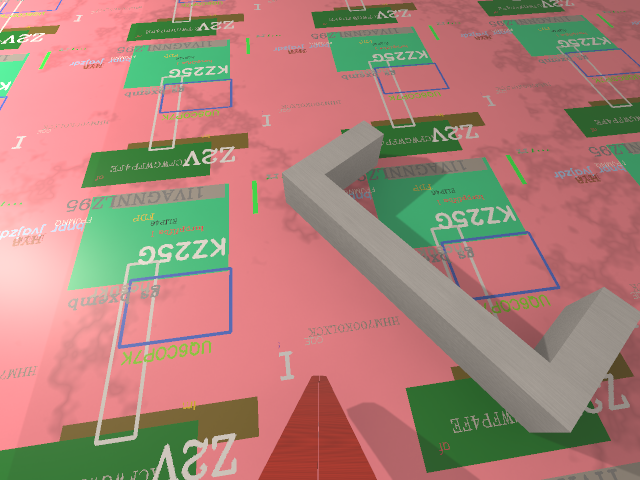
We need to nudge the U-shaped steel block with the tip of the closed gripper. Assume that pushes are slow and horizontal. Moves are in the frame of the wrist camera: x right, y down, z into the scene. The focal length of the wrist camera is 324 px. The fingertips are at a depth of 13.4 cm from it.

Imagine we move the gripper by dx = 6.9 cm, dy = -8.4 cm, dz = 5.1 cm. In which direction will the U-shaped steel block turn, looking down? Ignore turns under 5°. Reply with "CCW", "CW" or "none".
CW
